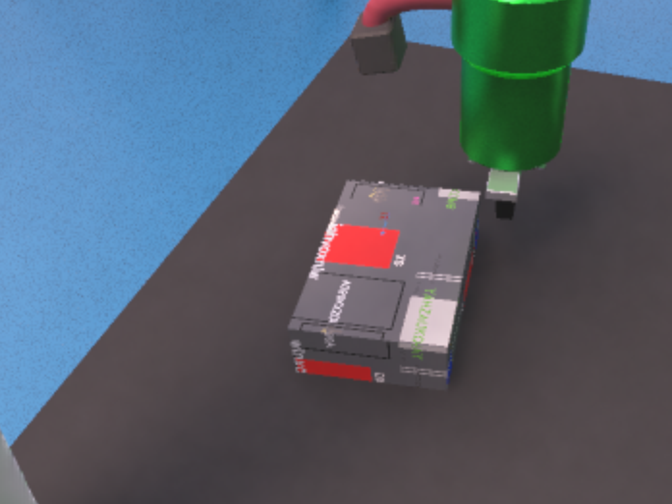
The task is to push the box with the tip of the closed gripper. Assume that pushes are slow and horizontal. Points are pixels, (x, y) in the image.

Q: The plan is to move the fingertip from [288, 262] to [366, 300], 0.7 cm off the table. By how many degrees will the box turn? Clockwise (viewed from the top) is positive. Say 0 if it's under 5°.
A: -7
